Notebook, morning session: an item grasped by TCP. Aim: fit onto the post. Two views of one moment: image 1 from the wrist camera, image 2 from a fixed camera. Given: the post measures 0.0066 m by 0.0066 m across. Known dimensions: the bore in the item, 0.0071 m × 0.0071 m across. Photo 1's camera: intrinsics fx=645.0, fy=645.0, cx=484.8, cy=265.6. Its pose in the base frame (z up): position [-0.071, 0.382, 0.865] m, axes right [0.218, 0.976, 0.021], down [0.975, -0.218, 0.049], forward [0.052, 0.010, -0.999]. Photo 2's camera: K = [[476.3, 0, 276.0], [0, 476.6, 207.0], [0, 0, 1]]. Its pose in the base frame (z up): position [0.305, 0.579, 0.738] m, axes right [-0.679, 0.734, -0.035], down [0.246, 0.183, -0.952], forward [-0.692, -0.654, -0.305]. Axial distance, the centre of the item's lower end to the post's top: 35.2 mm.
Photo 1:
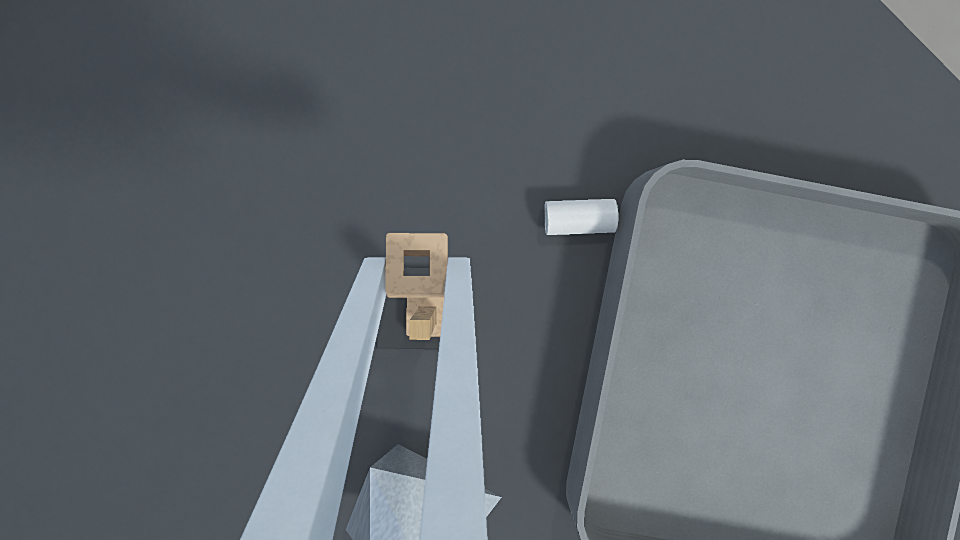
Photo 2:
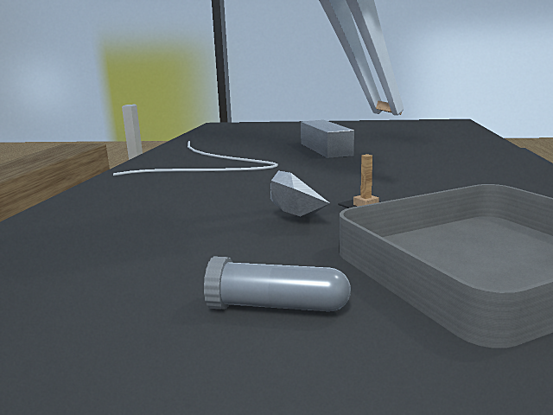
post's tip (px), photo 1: x=419, y=329
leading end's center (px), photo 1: x=416, y=268
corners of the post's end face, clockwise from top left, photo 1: x=409, y=319, x=429, y=320, x=429, y=339, x=409, y=339
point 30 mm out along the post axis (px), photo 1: x=411, y=345
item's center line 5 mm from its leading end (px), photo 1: x=416, y=264
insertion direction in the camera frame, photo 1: [-0.02, -0.05, 1.00]
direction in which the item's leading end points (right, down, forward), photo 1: [-0.10, 0.22, 0.97]
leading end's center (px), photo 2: x=388, y=111
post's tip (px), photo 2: x=367, y=155
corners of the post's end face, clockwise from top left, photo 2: x=361, y=155, x=367, y=154, x=372, y=155, x=366, y=156
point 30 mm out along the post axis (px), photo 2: x=367, y=120
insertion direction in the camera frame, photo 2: [0.03, 0.95, 0.30]
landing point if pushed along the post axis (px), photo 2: x=386, y=152
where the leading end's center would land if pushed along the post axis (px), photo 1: x=425, y=263
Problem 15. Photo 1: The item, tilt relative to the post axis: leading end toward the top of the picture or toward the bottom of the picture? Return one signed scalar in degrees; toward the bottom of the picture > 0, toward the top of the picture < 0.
15
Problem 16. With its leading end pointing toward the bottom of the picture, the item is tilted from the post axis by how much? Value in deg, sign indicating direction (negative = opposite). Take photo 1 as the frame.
15
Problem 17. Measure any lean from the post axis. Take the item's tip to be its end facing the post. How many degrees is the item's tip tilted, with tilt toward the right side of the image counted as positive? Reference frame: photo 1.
-5°
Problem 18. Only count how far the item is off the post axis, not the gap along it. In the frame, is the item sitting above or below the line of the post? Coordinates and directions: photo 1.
Above
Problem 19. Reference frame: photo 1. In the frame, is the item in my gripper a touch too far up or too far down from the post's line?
up
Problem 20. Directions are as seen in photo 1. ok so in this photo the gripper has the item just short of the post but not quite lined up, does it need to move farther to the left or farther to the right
farther to the left
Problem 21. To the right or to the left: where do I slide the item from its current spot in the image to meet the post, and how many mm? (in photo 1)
To the left, 2 mm
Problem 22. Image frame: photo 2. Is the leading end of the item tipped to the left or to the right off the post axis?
left
